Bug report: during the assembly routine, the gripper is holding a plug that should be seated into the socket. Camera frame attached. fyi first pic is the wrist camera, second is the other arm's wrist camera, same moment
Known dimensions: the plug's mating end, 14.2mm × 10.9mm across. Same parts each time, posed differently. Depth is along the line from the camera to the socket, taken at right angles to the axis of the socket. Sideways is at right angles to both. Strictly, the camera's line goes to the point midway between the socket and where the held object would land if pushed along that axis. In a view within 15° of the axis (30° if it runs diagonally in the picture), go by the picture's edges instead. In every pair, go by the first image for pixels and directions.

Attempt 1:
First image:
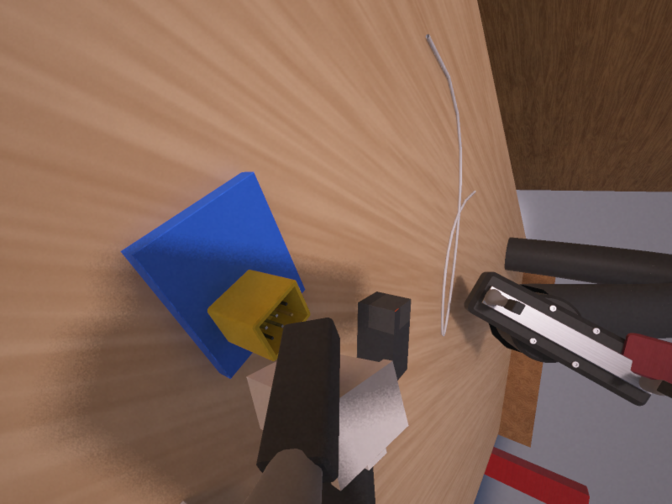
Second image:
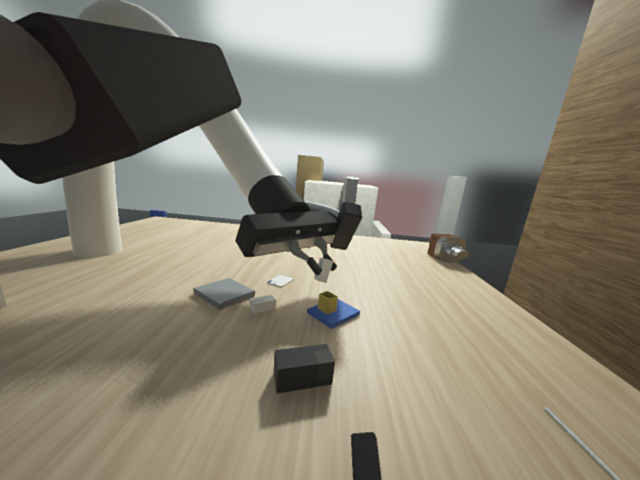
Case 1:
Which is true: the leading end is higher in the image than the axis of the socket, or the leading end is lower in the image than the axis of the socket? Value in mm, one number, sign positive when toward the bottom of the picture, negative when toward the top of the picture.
13.6
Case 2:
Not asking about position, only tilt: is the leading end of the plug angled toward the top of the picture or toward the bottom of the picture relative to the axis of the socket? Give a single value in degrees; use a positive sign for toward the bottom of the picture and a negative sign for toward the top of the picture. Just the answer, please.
5
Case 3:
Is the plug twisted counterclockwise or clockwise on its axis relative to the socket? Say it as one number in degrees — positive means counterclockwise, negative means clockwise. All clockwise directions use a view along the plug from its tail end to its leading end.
-25
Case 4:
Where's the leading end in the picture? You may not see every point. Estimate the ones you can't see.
(282, 385)
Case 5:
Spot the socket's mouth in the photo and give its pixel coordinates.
(285, 320)
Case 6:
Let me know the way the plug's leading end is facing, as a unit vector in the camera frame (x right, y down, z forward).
[-0.63, 0.12, 0.76]

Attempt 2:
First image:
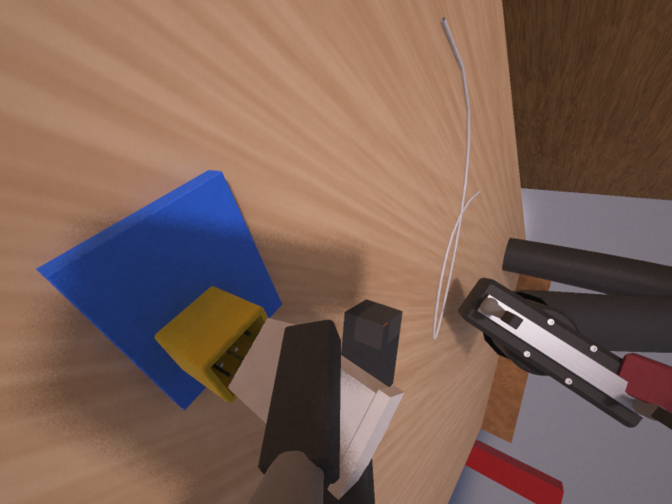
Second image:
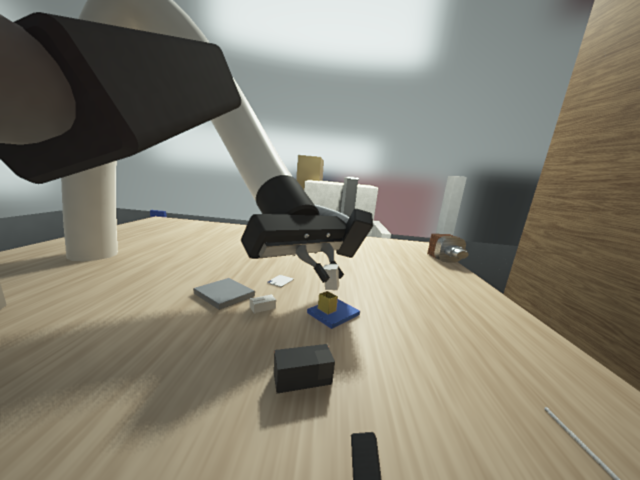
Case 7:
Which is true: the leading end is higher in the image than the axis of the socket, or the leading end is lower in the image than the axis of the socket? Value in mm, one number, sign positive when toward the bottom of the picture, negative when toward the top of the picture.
-2.0
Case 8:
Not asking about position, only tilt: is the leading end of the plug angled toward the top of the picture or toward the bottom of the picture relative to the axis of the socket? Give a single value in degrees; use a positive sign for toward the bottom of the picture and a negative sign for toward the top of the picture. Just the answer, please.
-8
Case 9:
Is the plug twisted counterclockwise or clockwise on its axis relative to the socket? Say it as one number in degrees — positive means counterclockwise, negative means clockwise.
31
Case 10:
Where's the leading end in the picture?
(264, 352)
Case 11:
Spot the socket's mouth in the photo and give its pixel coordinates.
(247, 355)
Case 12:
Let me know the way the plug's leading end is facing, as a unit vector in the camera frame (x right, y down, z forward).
[-0.79, -0.38, 0.48]

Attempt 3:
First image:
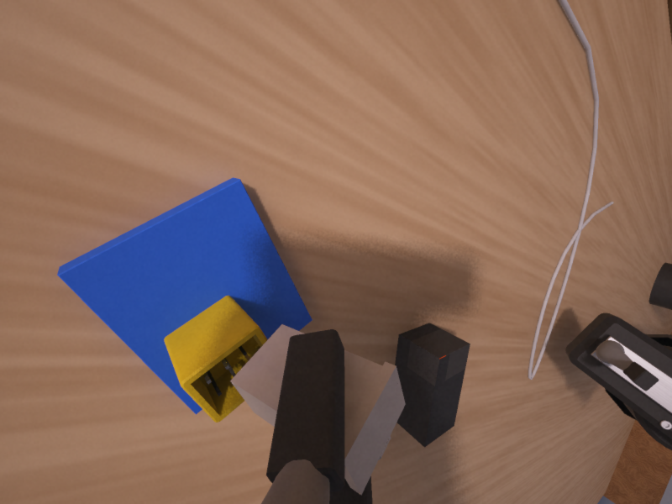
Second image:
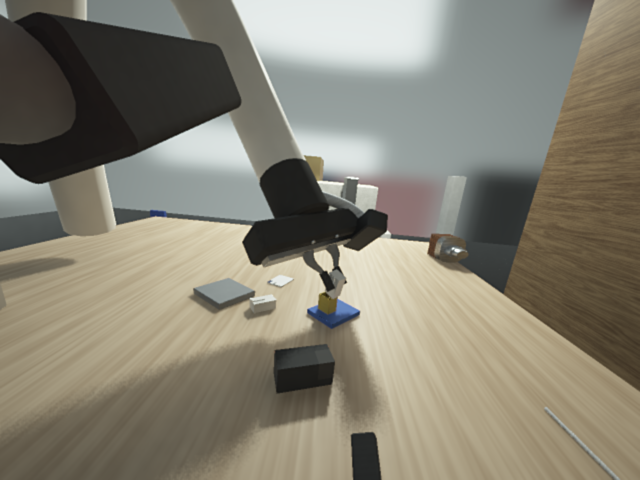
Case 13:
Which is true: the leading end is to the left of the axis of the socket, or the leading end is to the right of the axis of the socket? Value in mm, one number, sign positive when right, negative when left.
5.4
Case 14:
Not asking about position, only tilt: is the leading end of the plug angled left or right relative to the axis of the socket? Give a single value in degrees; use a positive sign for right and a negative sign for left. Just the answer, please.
-16
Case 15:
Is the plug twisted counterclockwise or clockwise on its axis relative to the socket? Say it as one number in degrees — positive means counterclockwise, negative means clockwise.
-1
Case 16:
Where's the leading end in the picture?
(267, 367)
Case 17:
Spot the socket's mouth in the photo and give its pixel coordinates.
(238, 375)
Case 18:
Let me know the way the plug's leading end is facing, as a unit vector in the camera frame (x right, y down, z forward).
[-0.80, -0.15, 0.59]
